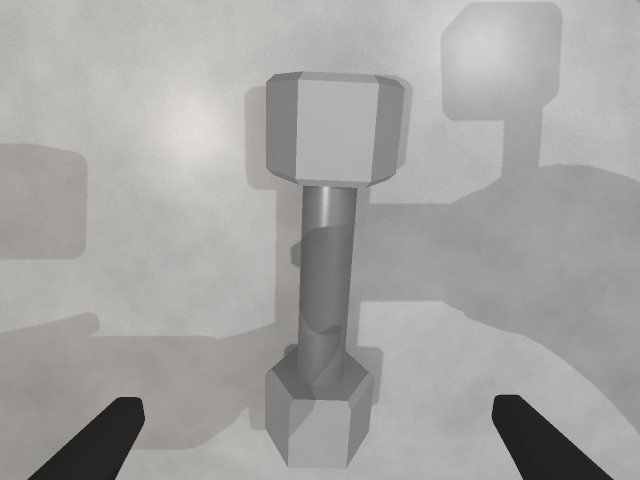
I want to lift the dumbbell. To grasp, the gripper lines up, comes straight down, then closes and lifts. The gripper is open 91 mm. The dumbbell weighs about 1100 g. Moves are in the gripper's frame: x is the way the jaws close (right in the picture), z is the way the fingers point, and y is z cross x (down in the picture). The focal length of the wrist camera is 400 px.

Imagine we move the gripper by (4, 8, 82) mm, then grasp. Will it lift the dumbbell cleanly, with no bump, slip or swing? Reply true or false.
false
